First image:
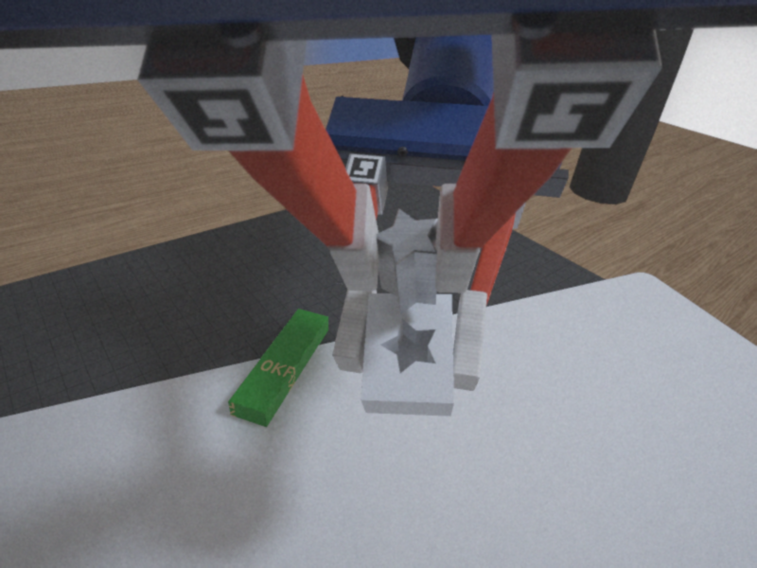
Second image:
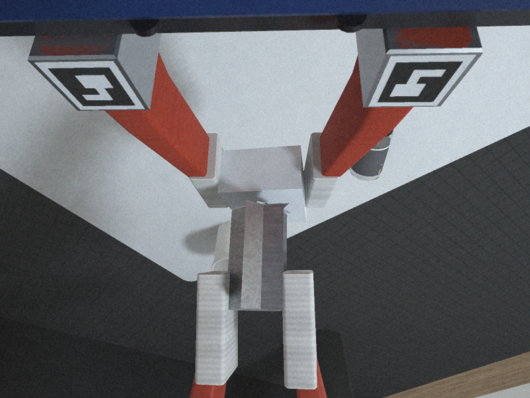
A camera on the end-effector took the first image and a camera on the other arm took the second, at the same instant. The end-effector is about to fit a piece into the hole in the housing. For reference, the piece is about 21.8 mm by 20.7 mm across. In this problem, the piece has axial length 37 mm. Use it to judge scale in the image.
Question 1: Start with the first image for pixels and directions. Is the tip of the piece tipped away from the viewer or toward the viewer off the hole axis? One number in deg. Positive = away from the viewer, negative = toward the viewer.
1
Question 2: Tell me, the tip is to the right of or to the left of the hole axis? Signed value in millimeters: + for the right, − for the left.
1
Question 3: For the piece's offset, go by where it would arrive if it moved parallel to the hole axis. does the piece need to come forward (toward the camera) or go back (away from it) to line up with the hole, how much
forward, 20 mm
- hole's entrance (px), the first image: x=410, y=345
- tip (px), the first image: x=411, y=289
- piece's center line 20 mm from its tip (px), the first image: x=410, y=262
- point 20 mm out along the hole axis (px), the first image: x=409, y=323
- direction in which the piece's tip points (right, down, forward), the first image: [0.09, 0.47, 0.88]
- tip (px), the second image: x=261, y=208
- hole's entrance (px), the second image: x=269, y=209
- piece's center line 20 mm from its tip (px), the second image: x=259, y=261
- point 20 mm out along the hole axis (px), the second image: x=268, y=253
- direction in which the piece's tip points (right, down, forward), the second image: [0.02, -0.94, 0.34]
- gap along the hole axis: 7 mm
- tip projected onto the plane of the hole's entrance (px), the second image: x=261, y=192
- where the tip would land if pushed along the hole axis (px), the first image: x=411, y=297
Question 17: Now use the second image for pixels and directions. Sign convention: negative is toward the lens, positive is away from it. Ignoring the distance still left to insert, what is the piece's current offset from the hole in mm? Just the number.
-20
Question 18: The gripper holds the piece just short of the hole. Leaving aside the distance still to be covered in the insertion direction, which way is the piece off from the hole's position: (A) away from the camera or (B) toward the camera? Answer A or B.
B
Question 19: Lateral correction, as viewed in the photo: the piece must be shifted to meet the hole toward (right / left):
Right
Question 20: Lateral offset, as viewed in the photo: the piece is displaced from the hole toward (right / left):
Left
